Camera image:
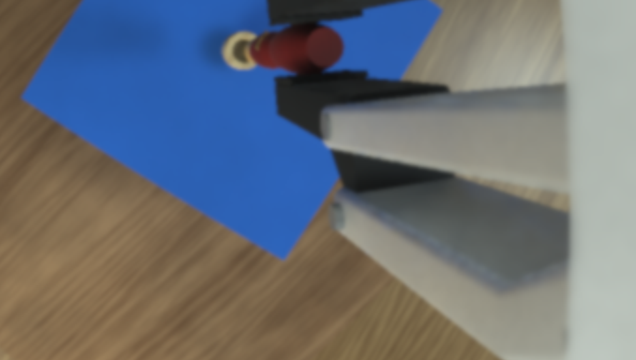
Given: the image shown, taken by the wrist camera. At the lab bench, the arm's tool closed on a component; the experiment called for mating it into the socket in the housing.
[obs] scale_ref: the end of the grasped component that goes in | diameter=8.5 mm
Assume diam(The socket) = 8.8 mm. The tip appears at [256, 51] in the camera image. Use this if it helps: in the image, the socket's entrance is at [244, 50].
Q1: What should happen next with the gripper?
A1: It's lined up and straight, so guide it straight in.
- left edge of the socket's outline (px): [232, 50]
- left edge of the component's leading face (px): [244, 51]
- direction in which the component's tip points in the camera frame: [-0.22, -0.05, 0.97]
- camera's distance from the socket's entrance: 24.9 cm
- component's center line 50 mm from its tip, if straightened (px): [288, 51]
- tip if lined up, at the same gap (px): [256, 50]
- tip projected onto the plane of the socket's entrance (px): [244, 50]
